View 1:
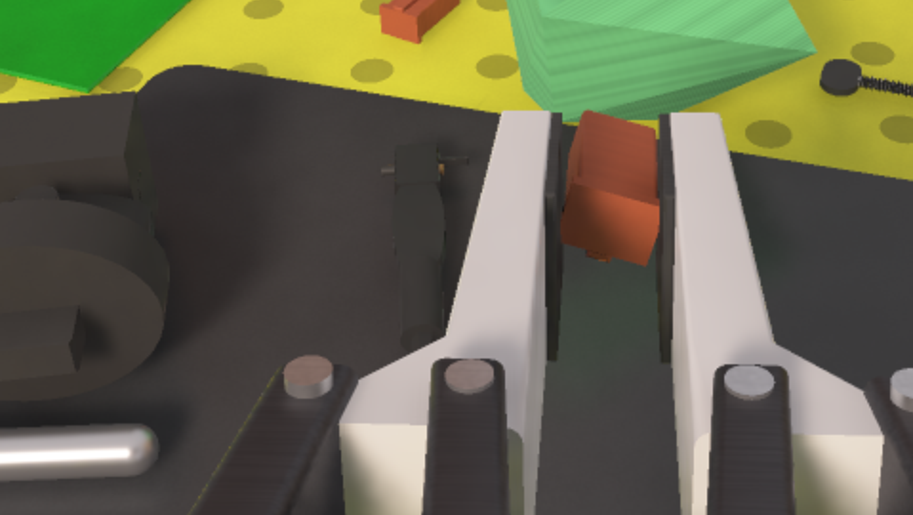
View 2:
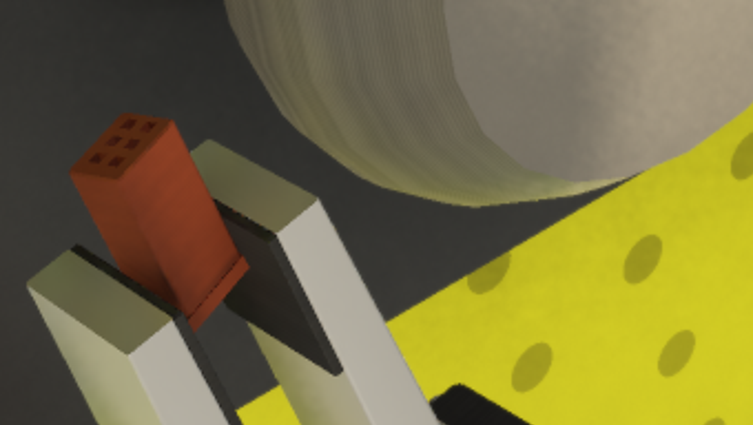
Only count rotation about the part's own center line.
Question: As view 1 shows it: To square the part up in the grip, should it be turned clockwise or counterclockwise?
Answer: counterclockwise
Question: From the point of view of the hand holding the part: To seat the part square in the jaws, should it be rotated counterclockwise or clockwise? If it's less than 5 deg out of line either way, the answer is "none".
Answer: counterclockwise
